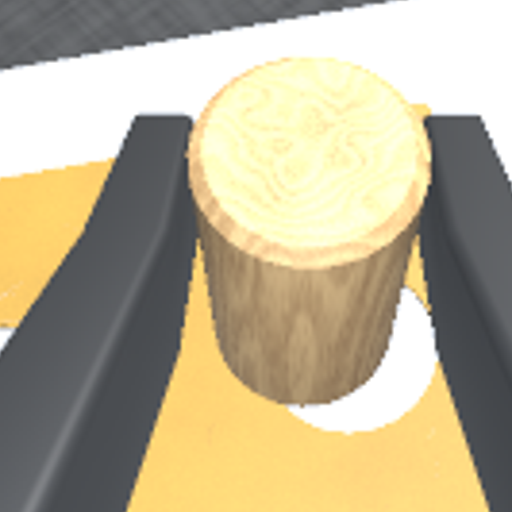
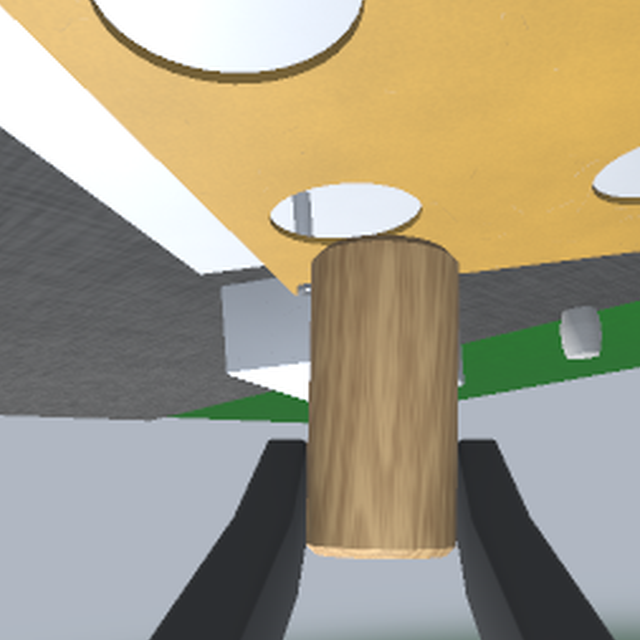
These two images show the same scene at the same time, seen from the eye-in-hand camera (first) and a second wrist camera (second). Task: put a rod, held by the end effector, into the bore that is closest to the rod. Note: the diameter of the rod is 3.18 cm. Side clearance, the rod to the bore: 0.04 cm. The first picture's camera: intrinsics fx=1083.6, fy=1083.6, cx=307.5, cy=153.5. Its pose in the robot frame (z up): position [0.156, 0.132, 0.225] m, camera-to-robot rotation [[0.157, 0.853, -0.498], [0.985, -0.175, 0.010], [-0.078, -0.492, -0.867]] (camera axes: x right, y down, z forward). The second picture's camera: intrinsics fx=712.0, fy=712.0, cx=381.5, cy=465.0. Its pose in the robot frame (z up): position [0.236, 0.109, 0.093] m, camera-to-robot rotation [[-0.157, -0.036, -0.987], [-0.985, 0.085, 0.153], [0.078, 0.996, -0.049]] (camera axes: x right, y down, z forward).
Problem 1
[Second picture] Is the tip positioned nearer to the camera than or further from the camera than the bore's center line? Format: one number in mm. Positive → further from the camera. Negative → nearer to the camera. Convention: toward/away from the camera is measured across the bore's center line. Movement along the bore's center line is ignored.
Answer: 1.1
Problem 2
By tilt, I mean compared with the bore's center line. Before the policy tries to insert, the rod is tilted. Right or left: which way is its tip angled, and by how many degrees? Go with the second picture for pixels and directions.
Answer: Right, 5 degrees
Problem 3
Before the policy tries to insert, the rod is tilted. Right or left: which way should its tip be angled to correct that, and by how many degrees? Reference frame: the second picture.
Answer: Left, 5 degrees
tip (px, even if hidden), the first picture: (303, 323)
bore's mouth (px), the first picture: (349, 345)
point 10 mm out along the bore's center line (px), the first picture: (346, 326)
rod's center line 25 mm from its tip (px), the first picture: (305, 267)
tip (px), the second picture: (385, 258)
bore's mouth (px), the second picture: (346, 217)
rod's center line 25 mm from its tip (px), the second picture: (383, 373)
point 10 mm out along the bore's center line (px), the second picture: (349, 263)
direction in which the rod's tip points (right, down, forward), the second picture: [0.02, -1.00, 0.05]
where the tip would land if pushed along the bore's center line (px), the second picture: (382, 216)
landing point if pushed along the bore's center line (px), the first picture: (307, 340)
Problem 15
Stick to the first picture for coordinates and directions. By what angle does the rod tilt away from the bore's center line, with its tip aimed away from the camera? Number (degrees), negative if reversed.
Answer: 1
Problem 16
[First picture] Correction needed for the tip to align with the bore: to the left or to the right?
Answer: right
